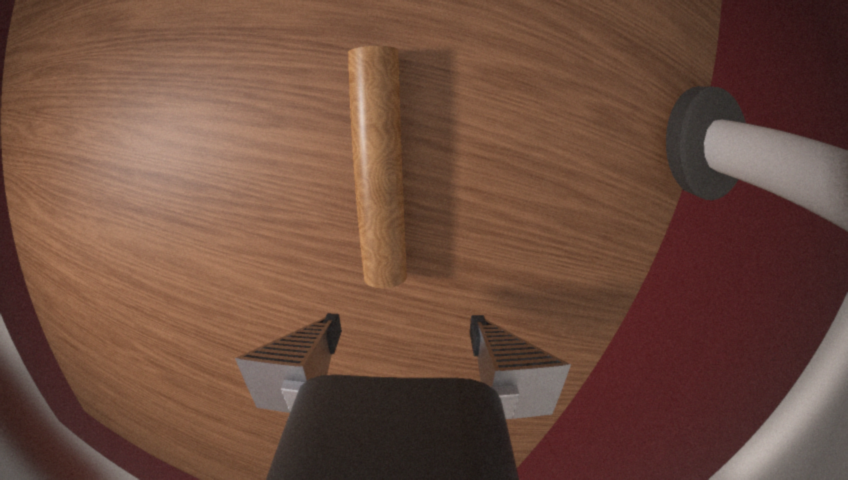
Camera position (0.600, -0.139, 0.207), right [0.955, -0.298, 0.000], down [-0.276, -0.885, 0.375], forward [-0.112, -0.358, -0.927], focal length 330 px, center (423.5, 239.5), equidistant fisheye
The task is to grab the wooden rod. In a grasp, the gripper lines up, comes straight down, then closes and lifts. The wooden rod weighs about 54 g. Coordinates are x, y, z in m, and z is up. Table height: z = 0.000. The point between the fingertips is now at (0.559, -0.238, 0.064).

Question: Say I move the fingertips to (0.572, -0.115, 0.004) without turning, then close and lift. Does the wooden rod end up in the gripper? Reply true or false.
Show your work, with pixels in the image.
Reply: Open fingertips: (310, 94) and (424, 88)
Their height above the table: 0.004 m
Way in: clear.
The fingers overlap it by 0.024 m from their tips.
Width at the pads: 0.028 m
Once gripped, the pads press on it head-on.
Weight: about 54 g
Center of mass: (378, 170), 0.048 m horizontally from the middle of where it's gripped
The pads can hold that.
Answer: true
